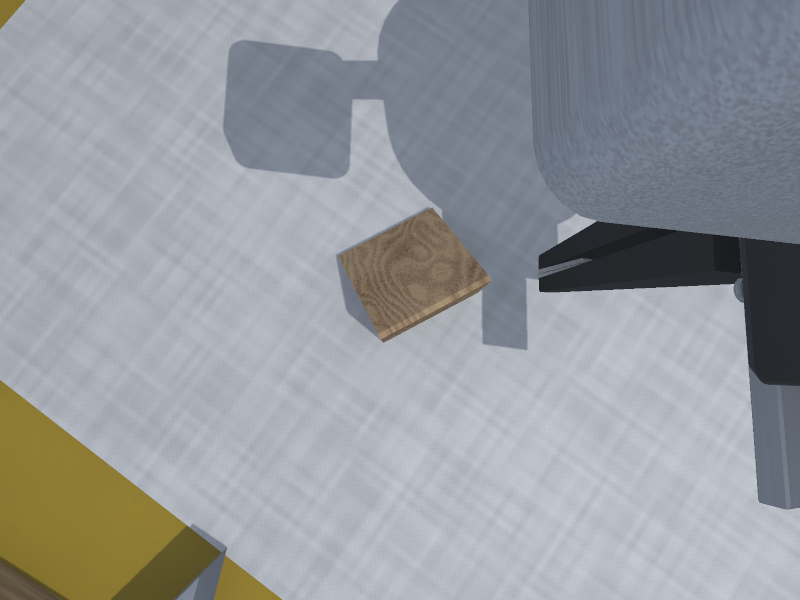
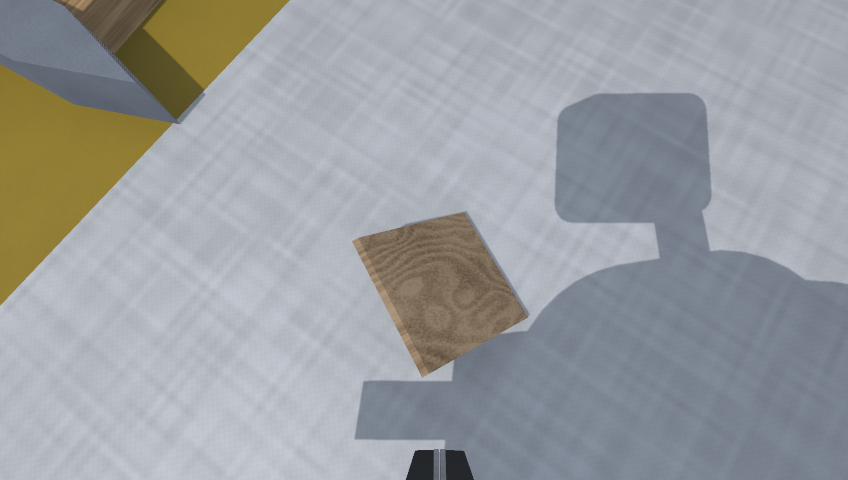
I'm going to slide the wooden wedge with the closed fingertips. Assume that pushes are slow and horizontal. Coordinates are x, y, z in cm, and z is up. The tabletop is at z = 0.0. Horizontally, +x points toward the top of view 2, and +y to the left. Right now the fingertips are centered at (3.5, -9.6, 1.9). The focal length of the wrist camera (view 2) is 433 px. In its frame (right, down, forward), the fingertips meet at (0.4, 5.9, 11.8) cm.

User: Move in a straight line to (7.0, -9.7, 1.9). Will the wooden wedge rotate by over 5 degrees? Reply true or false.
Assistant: false

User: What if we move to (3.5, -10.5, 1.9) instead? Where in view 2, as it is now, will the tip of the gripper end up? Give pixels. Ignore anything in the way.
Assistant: (472, 456)

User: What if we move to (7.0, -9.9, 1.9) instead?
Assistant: (450, 327)
